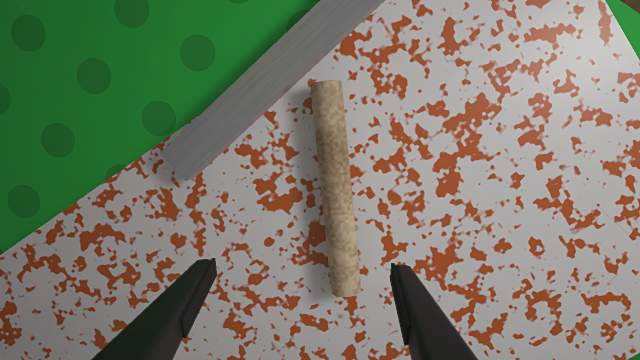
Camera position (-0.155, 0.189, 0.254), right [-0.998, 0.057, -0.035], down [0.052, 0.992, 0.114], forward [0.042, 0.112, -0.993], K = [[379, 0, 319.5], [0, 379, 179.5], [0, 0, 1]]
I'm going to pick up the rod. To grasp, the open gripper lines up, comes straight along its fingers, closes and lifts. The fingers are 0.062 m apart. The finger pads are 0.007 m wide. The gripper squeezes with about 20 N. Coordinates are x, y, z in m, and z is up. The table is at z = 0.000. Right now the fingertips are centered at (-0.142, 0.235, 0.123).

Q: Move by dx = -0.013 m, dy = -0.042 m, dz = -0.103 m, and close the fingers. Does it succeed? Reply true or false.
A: false

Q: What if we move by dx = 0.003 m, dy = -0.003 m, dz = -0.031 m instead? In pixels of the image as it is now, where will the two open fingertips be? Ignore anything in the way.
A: (231, 235) and (373, 239)

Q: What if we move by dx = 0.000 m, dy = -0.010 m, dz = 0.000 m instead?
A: (214, 238) and (389, 242)
